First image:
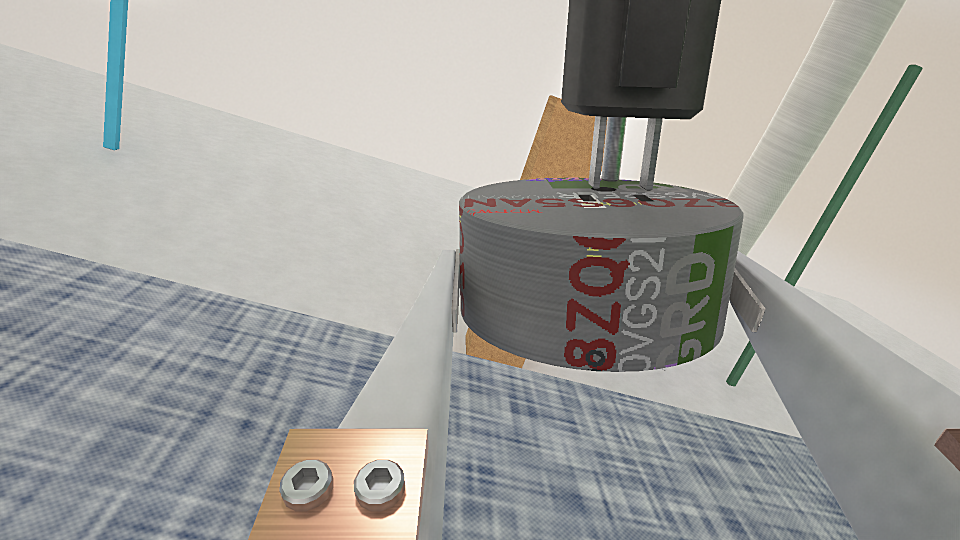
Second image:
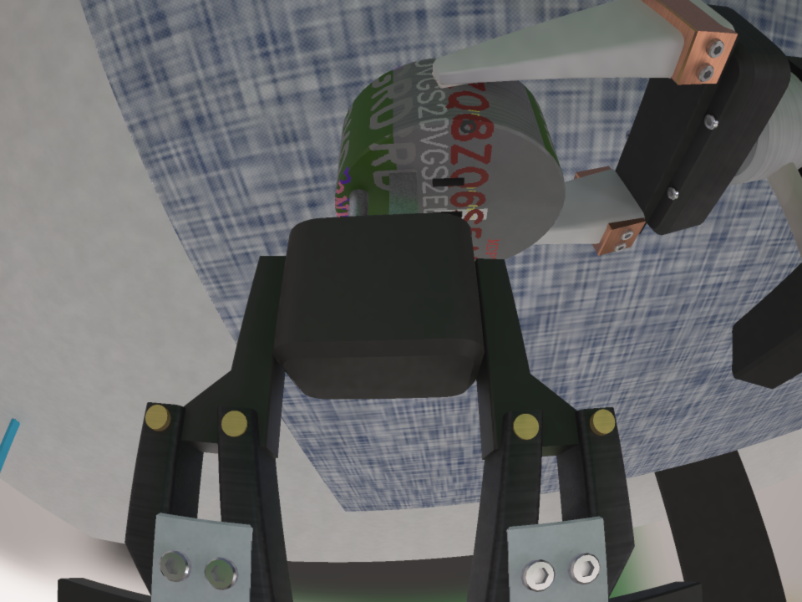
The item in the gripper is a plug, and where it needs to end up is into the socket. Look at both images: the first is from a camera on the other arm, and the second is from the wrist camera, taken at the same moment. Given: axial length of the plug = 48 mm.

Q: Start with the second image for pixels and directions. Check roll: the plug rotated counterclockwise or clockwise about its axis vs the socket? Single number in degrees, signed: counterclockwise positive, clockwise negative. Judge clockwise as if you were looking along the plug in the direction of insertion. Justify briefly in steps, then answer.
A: Across its tip, its midline runs from (350, 194) to (416, 191)
Matched to the socket, that would run from (350, 195) to (416, 191)
So it's rolled about 1° clockwise
=> -1

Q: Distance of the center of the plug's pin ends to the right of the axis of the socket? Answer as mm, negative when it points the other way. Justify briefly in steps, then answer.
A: Tip at (383, 193), socket at (427, 200)
Gap along the axis ≈ 0.4 mm
Pushed straight in, it lands at (383, 192)
Its miss has a component of 44.4 px left
Scale that way ≈ 4.03 px/mm
Offset = 44.4 / 4.03 = 11.0 mm
=> -11.0

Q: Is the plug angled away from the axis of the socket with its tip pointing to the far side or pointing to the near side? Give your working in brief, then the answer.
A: If it were straight, the plug would be seen about 48° from end-on
It's seen about 47° from end-on
Its back end leans 48 - 47 = 1° to the near side, so its tip points to the far side
=> far side

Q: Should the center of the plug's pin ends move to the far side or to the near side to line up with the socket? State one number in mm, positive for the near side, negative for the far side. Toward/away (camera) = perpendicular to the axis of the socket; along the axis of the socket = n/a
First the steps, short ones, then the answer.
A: The second image: tip at (383, 193), socket at (427, 200)
The first image: tip at (614, 184), socket at (609, 193)
Let g be the gap along the axis, d the offset away from the second image's camera, and s the offset to the right in the second image
s ≈ -11.0 mm
In the second image it looks -2.4 mm out along the axis: 0.76 g + 0.65 d + 0.04 s = -2.4
In the first image it looks 1.1 mm across the axis (right is positive): -0.98 d + 0.2 s = 1.1
Solving: g = 0.3 mm, d = -3.4 mm
=> -3.4
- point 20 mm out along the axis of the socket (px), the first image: (617, 104)
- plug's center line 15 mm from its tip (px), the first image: (622, 123)
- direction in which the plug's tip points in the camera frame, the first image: [-0.03, 0.94, 0.33]
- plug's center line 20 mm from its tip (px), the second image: (382, 259)
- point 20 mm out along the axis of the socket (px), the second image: (431, 267)
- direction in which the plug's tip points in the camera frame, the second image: [0.00, -0.87, 0.49]
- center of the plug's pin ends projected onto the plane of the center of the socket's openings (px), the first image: (614, 185)

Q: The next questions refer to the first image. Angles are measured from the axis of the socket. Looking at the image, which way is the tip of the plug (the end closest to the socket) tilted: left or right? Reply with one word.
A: left

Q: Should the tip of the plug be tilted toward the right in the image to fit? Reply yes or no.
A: yes

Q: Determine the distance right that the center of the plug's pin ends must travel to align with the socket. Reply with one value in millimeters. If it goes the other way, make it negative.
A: -1.1
